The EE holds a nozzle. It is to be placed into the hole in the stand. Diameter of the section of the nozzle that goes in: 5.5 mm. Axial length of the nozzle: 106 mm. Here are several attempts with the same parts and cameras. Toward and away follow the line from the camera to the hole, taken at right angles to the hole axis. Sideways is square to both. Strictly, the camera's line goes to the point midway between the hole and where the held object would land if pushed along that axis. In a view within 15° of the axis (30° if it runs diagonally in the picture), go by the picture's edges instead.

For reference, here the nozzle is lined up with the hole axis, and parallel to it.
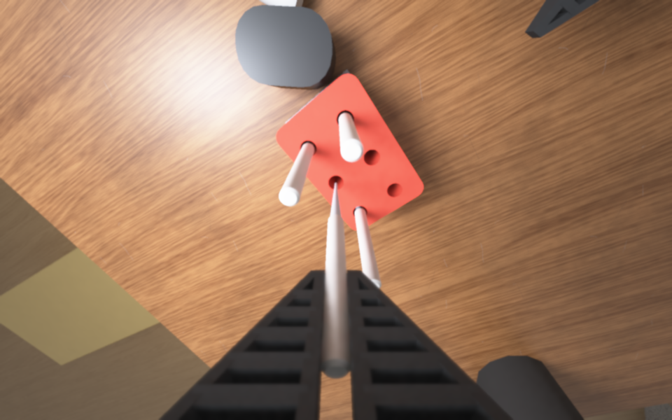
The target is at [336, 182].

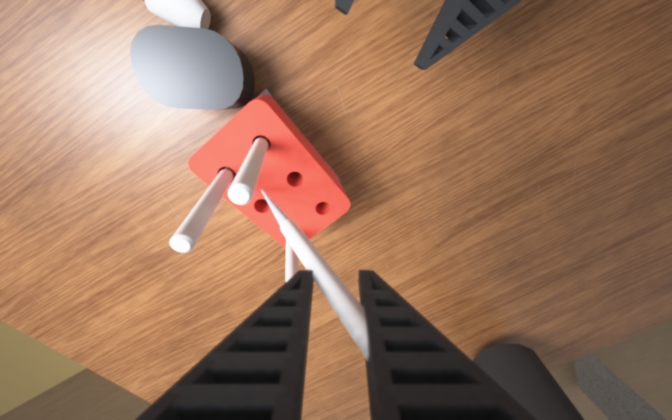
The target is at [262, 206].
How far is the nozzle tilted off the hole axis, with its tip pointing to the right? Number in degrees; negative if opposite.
-19
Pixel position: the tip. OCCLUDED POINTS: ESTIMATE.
[261, 190]
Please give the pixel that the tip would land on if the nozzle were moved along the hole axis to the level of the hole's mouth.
[262, 188]

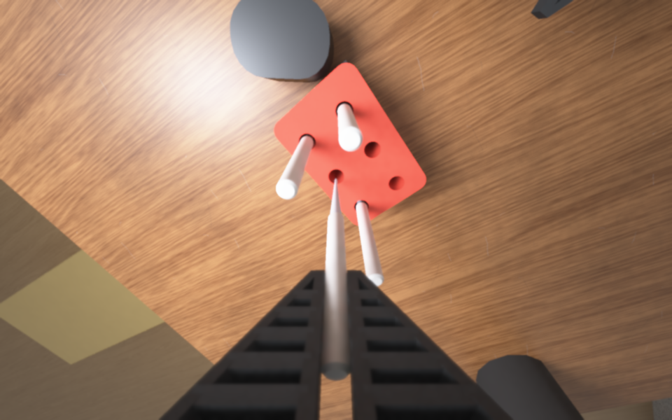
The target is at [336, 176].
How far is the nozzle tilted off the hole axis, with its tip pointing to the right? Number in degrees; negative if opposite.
0
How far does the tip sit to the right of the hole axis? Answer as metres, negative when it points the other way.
0.000
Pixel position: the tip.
[336, 179]
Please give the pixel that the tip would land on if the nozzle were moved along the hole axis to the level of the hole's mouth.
[336, 179]

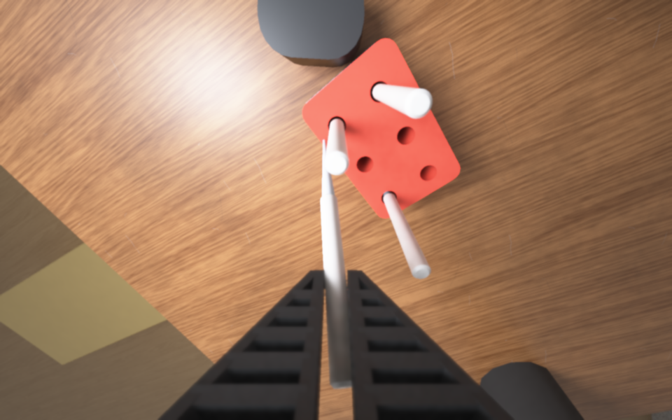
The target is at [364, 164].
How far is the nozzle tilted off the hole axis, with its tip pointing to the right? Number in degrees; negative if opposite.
-2
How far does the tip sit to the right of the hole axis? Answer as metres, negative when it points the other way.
-0.021
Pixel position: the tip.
[324, 140]
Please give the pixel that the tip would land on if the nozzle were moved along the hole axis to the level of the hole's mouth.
[324, 140]

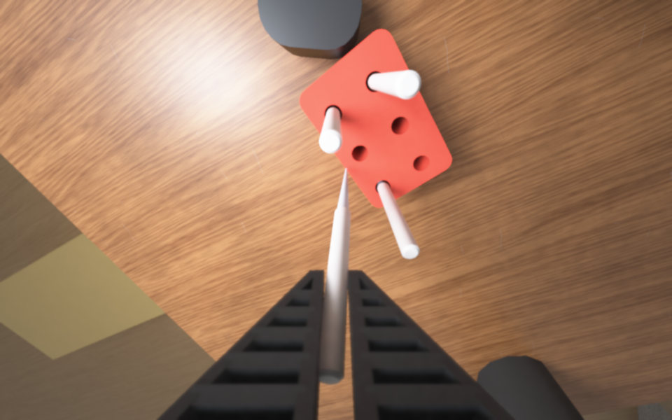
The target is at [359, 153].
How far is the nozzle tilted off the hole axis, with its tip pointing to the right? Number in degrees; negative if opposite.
6
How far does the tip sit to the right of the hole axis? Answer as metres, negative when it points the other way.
-0.009
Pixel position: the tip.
[346, 168]
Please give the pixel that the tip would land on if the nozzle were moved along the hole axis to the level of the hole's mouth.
[346, 167]

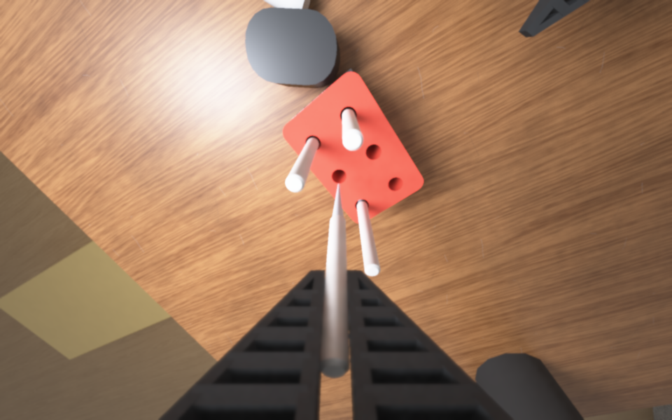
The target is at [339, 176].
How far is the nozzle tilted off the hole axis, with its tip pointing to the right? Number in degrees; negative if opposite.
0
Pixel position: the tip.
[338, 184]
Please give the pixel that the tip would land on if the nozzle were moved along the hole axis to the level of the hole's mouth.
[339, 178]

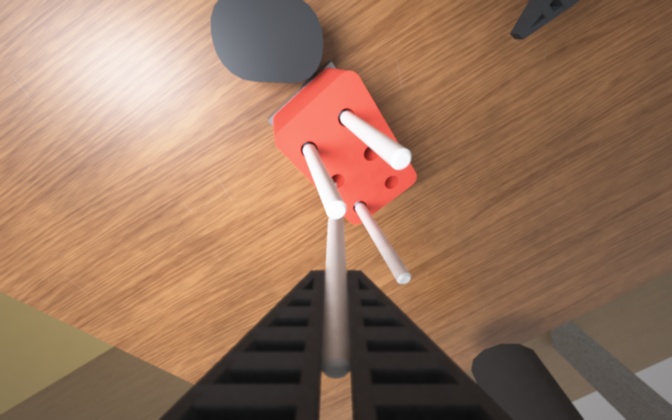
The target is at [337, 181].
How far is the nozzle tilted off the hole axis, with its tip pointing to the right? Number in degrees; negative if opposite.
11
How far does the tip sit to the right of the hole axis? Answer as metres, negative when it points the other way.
-0.001
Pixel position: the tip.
[336, 183]
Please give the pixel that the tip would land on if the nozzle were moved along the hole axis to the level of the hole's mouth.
[335, 183]

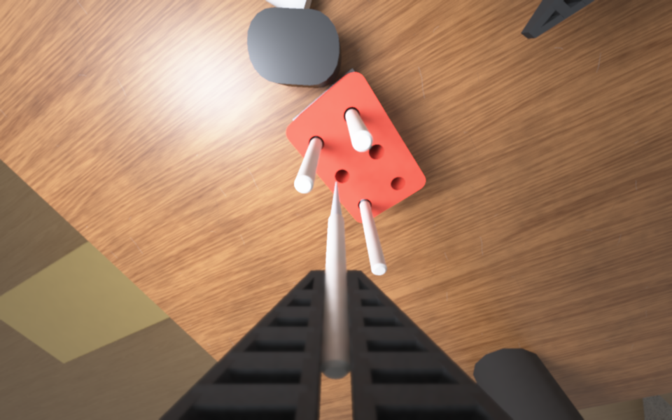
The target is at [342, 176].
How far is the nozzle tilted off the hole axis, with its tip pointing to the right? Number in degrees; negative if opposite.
0
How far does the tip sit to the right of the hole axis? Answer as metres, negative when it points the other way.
-0.004
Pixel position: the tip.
[336, 182]
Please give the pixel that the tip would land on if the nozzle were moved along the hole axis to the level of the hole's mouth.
[336, 176]
